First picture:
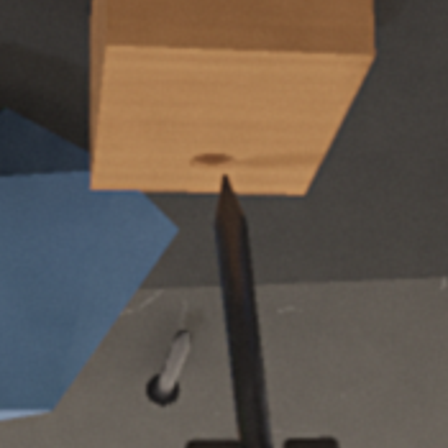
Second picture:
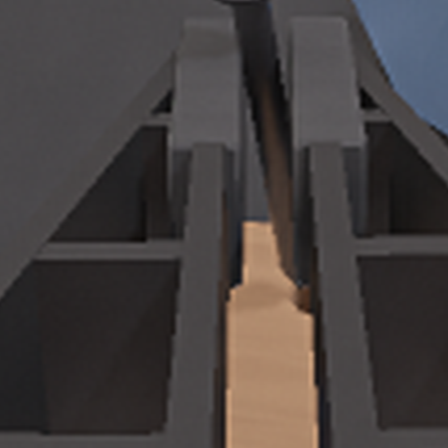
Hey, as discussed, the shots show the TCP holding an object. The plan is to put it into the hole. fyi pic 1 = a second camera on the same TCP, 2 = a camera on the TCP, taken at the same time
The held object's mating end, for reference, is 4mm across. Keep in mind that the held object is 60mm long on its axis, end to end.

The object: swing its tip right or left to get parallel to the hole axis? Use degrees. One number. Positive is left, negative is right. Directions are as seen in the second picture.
5.3
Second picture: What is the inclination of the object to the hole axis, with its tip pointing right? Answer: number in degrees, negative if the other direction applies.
5.3
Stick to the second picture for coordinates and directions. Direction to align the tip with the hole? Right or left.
Right
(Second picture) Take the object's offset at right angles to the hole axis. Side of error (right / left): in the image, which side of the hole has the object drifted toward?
Left
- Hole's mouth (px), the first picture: [213, 162]
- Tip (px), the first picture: [224, 174]
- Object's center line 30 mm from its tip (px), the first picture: [252, 419]
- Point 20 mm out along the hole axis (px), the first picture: [215, 324]
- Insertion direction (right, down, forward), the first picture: [-0.02, -0.98, 0.18]
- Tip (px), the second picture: [299, 288]
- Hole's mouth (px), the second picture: [310, 296]
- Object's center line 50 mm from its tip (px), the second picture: [255, 33]
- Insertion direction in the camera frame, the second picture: [0.03, 0.65, 0.76]
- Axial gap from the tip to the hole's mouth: 1.4 mm
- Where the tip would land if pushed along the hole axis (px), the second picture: [299, 293]
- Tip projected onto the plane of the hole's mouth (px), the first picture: [224, 163]
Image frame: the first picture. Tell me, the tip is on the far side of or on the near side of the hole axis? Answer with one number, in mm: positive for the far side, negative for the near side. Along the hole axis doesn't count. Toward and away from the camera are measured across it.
0.4
